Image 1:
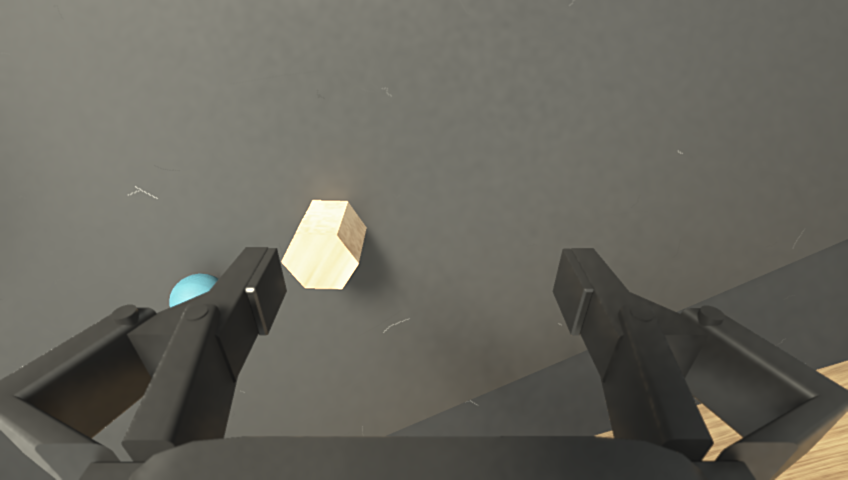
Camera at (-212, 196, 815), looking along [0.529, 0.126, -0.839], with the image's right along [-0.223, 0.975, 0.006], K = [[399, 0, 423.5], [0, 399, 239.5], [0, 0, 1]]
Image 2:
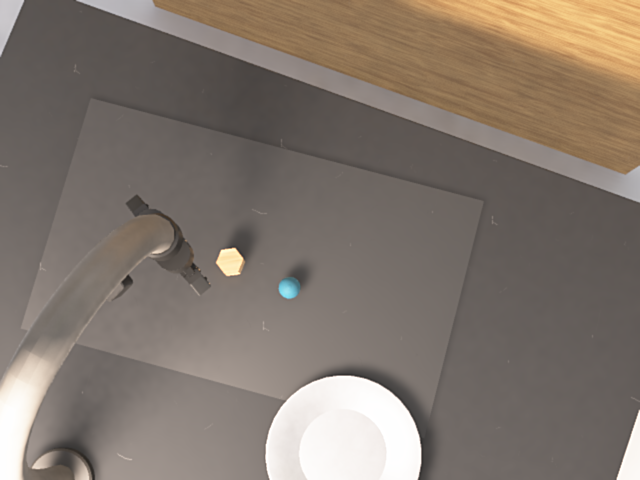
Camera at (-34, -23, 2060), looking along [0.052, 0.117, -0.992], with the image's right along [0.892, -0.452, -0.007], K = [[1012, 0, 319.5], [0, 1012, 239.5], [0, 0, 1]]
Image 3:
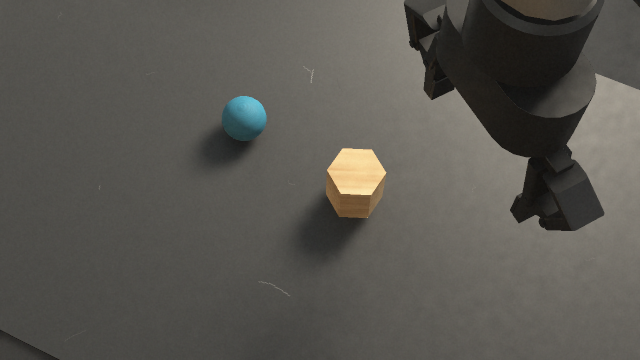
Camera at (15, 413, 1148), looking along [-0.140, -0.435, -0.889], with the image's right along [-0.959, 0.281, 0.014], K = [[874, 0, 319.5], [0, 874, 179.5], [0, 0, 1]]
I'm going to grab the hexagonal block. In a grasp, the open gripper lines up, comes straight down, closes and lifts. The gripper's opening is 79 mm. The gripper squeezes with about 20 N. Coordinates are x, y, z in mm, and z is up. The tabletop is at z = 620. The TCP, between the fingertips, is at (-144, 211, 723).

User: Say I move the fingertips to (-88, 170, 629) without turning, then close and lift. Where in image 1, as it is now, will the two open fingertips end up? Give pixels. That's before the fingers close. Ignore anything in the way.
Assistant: (252, 232) and (397, 233)

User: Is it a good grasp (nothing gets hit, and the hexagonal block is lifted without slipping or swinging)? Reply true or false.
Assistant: true

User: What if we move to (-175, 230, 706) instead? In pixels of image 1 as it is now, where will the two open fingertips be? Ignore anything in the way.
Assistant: (370, 159) and (644, 161)

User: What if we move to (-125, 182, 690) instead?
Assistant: (227, 241) and (439, 242)
